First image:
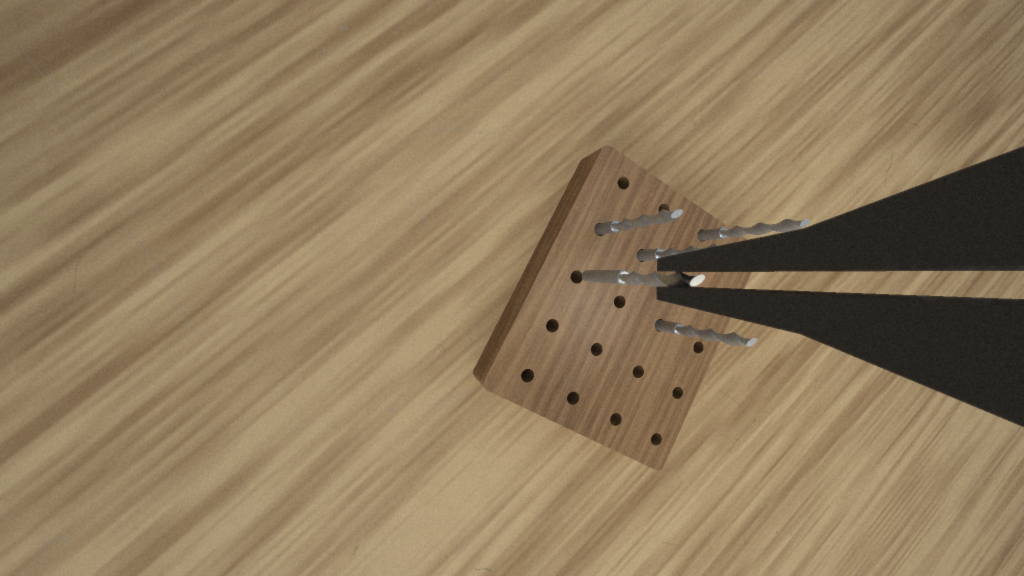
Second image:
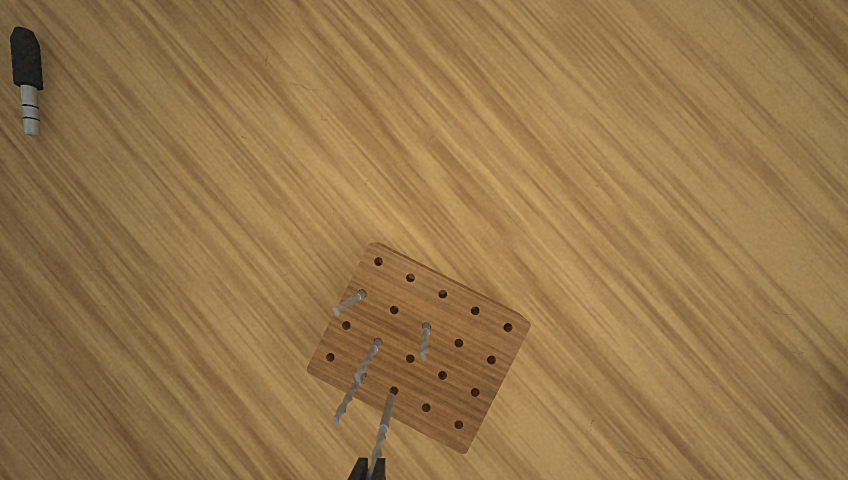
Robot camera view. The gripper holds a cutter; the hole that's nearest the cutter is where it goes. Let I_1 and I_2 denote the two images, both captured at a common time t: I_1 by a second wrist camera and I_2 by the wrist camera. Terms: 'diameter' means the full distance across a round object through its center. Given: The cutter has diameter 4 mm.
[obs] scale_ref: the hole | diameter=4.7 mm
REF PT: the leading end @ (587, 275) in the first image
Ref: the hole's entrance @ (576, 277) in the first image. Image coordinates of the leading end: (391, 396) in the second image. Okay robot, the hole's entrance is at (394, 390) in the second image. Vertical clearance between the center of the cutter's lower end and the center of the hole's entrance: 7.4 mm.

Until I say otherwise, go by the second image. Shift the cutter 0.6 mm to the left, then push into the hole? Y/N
No. That move goes the wrong way. Move the cutter 0.6 mm to the right. Then slide it straight in.

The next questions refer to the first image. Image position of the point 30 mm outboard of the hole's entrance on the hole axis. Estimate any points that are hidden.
(619, 277)

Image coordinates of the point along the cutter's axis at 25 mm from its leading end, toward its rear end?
(622, 277)

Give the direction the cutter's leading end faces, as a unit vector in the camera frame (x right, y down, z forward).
[-0.24, -0.04, 0.97]

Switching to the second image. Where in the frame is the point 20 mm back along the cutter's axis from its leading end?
(385, 420)

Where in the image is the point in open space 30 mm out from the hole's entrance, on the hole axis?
(384, 423)

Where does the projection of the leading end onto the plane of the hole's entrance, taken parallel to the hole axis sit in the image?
(393, 389)

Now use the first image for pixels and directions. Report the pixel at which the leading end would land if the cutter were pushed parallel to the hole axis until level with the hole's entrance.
(578, 275)
